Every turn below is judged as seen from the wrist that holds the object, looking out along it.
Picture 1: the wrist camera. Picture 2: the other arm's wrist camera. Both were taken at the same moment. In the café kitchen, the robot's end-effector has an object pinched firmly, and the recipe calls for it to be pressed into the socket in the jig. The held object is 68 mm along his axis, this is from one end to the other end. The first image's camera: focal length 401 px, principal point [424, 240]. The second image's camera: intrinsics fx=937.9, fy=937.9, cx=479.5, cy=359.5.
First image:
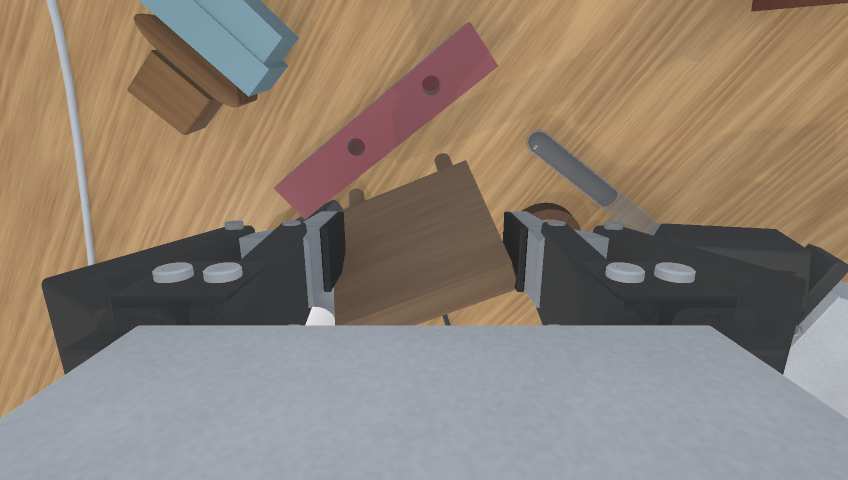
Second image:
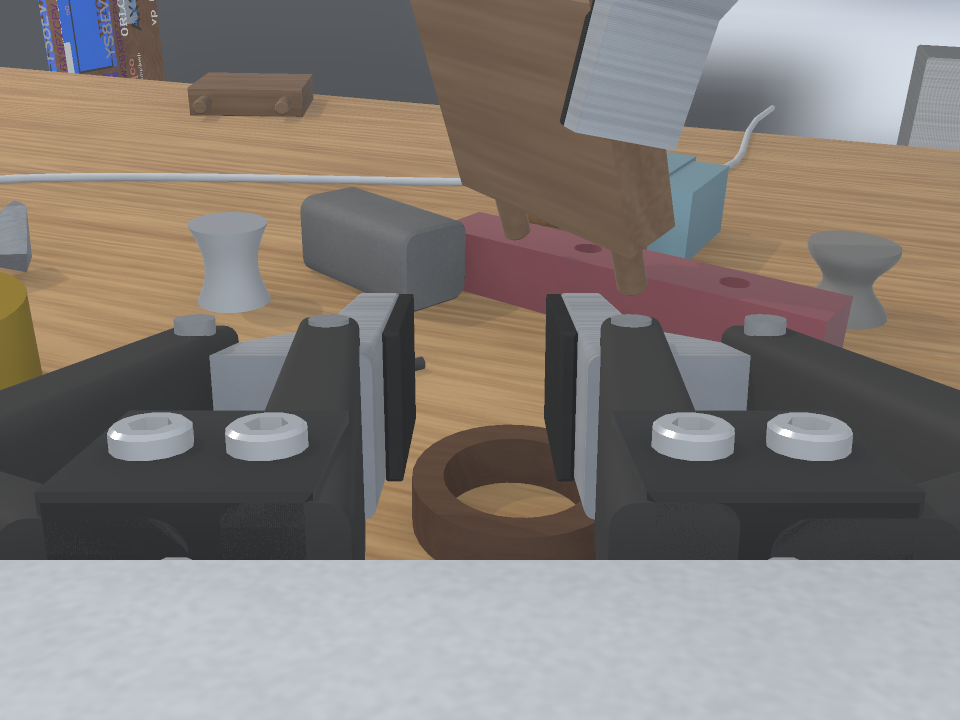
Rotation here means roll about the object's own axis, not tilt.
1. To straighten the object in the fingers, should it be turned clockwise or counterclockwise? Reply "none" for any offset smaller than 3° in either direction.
clockwise
